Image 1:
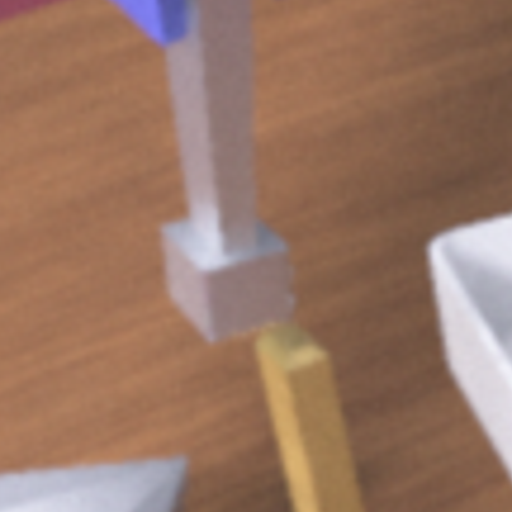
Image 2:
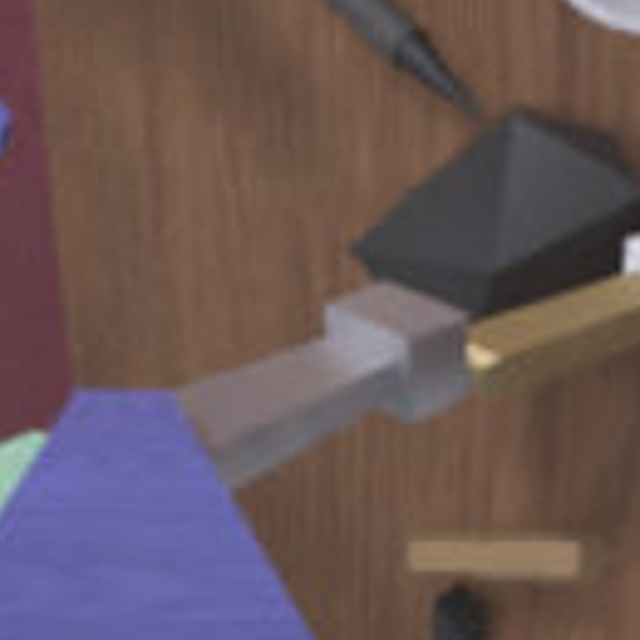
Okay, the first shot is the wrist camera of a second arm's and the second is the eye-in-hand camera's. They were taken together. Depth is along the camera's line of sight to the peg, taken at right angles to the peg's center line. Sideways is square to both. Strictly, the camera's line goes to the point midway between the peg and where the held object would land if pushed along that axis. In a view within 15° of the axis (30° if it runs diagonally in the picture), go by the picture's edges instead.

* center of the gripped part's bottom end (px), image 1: (231, 308)
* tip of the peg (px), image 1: (289, 338)
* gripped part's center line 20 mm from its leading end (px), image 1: (217, 165)
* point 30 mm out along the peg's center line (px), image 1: (244, 133)
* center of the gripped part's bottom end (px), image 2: (426, 336)
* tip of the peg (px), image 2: (462, 369)
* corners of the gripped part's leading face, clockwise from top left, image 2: (381, 278), (468, 312), (472, 397), (388, 358)
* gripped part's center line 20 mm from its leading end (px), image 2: (307, 390)
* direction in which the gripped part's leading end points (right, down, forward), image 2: [0.87, -0.34, 0.36]
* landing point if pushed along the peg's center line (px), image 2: (464, 324)
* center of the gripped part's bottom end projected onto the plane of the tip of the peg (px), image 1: (242, 355)

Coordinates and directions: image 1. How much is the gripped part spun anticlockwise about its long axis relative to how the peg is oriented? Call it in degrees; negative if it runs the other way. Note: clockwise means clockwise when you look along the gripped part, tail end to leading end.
0

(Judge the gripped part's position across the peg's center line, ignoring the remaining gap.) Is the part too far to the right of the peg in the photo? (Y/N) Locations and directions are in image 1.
N

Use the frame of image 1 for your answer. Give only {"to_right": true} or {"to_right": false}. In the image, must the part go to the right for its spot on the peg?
{"to_right": true}

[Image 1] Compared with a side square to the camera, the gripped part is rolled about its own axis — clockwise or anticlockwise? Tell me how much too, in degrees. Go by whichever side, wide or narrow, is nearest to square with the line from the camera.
18° anticlockwise

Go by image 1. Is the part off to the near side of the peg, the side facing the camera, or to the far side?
near

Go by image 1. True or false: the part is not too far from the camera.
True

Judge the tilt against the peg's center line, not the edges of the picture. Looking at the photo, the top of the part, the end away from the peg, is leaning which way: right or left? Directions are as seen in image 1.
right
